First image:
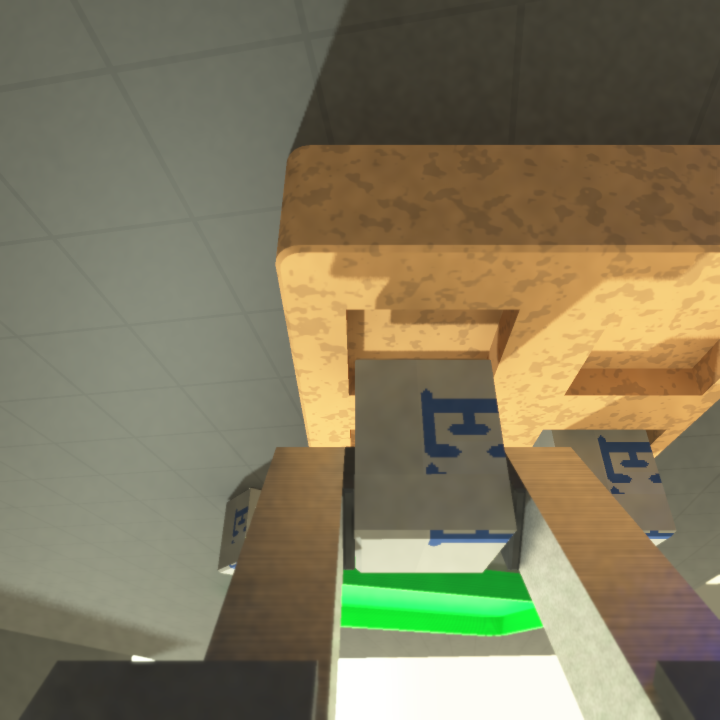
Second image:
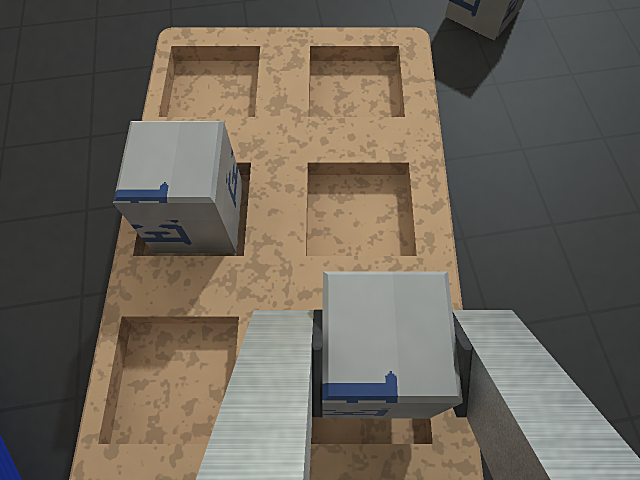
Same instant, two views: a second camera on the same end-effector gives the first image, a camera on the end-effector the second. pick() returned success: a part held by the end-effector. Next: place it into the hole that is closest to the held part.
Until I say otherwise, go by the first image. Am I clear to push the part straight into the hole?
Yes. It's lined up and straight, so guide it straight in.
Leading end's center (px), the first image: [416, 388]
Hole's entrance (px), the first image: [424, 357]
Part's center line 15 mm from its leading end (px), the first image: [422, 466]
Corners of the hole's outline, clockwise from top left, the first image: [345, 309], [520, 309], [486, 395], [348, 395]
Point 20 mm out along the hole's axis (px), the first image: [432, 458]
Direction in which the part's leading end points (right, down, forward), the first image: [0.00, -0.84, 0.55]
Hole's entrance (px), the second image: [365, 376]
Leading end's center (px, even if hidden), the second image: [374, 365]
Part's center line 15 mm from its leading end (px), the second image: [380, 350]
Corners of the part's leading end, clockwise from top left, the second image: [328, 320], [416, 320], [423, 414], [328, 414]
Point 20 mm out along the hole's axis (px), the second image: [372, 359]
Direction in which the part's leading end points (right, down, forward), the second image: [0.00, 0.43, 0.90]
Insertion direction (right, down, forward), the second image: [0.00, 0.43, 0.90]
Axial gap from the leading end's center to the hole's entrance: 5.9 mm
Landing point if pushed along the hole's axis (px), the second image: [371, 370]
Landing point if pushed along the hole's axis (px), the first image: [415, 361]

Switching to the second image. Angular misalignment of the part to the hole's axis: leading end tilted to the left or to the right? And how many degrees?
0°
